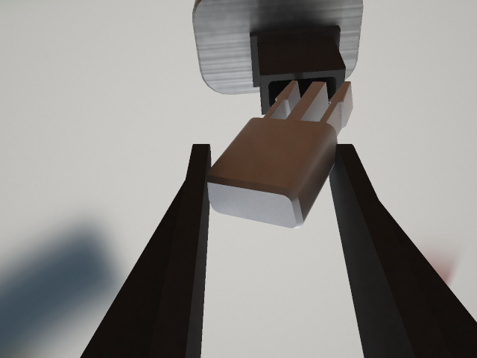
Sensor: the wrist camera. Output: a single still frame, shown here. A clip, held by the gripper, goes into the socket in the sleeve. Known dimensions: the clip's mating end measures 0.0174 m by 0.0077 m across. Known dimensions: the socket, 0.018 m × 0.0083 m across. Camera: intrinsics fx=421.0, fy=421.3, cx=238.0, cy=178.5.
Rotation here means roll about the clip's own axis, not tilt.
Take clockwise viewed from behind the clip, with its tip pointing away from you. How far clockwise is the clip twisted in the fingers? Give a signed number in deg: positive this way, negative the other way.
-15.8

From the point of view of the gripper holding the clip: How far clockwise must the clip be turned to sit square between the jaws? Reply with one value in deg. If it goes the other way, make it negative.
15.8

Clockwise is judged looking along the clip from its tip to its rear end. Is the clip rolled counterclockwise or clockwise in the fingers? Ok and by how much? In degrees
Clockwise, 15.8°
